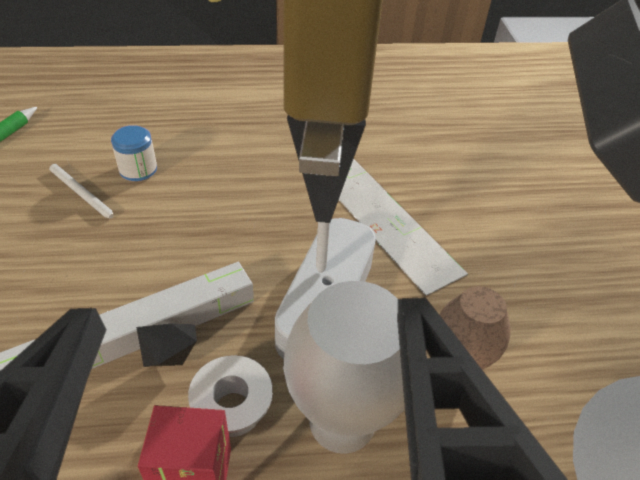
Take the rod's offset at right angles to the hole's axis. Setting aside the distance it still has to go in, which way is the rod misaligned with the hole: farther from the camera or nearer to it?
Farther
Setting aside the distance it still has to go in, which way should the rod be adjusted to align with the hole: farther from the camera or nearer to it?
Nearer
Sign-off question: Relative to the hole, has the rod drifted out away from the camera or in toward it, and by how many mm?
Out away from the camera, 5.1 mm
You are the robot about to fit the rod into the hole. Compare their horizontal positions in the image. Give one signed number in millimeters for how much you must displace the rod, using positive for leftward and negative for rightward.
-3.7 mm
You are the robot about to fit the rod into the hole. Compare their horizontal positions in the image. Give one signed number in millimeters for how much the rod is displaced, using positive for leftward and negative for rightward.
+3.7 mm
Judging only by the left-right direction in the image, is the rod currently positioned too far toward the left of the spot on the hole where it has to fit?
Yes
